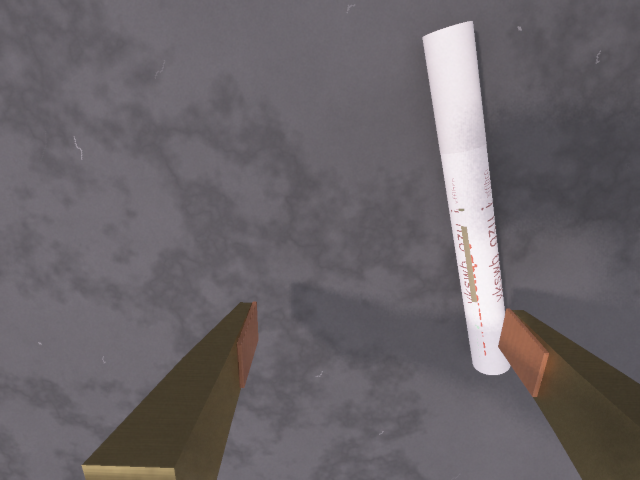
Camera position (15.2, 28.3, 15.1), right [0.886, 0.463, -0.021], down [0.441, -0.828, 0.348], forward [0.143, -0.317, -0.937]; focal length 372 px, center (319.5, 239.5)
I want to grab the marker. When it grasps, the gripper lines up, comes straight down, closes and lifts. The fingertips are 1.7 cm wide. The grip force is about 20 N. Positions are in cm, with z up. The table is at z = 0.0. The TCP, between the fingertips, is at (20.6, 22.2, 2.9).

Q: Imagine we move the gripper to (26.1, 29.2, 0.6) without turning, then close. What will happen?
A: A finger hits the marker on the way in.

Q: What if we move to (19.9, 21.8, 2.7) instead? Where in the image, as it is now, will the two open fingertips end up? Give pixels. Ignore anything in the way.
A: (237, 317) and (475, 324)
